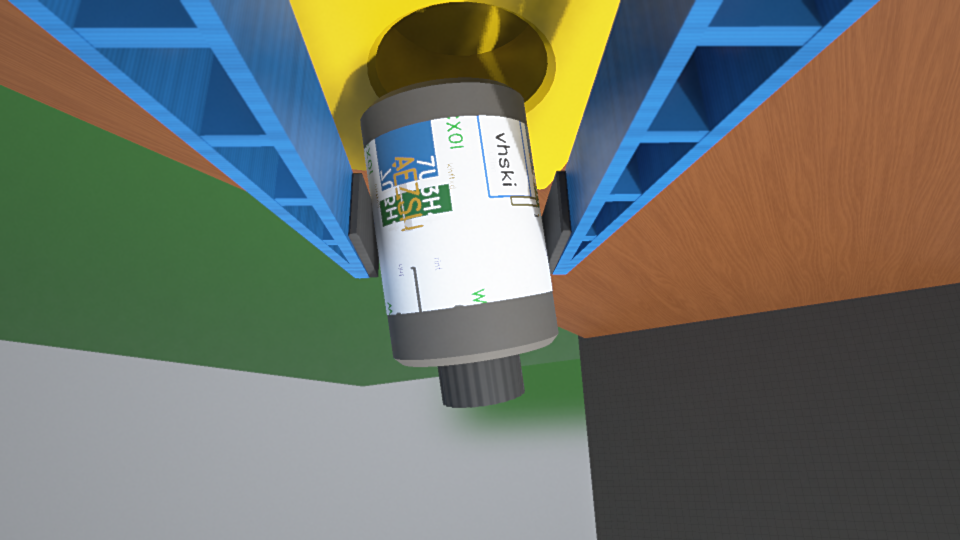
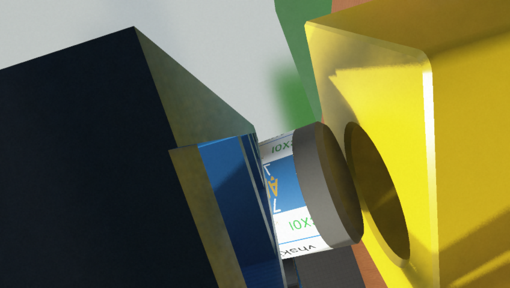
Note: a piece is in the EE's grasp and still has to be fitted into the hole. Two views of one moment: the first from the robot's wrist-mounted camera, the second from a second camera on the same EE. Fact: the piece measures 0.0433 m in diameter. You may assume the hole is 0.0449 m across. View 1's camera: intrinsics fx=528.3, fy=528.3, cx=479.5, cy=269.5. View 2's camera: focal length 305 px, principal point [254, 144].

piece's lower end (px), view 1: [441, 108]
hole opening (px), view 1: [462, 77]
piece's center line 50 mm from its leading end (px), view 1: [469, 295]
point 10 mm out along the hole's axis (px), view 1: [462, 109]
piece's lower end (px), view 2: [344, 177]
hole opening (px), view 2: [371, 191]
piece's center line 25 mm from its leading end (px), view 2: [279, 196]
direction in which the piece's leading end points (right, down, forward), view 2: [0.87, -0.32, -0.37]
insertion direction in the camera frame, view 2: [0.96, -0.28, -0.06]
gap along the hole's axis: 7 mm
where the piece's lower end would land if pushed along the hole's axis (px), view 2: [362, 172]
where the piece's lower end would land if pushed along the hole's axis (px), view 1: [441, 88]
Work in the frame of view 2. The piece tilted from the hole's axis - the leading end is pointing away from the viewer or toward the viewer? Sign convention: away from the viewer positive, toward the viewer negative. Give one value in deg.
-19
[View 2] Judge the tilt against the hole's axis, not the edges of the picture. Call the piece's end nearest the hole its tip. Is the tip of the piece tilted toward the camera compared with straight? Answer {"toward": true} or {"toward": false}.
{"toward": true}
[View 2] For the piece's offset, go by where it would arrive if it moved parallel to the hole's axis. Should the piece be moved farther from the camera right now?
No
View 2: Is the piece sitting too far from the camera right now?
Yes
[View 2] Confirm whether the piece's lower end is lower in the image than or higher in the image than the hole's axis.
higher
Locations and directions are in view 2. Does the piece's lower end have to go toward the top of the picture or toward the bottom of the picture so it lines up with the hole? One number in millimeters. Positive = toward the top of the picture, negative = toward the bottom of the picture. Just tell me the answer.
-7
